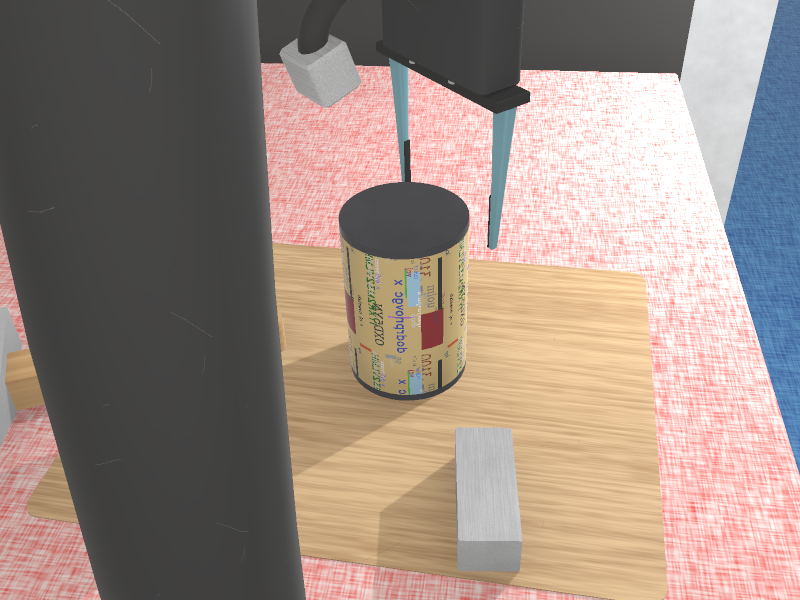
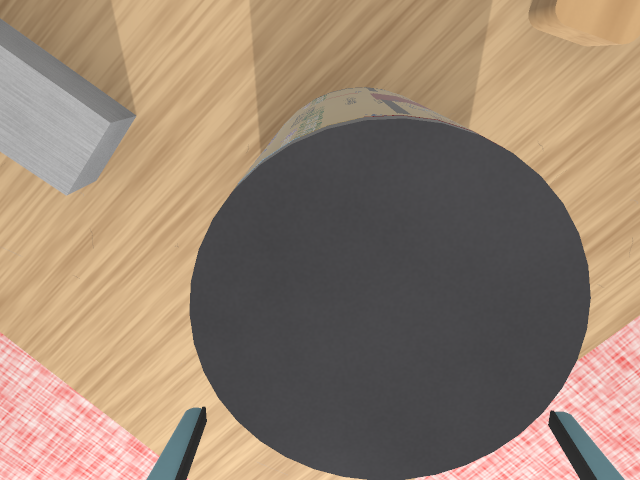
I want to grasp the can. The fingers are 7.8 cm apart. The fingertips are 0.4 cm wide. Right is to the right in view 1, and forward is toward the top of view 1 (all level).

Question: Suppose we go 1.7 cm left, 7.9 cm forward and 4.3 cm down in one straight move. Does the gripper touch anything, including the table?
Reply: No.
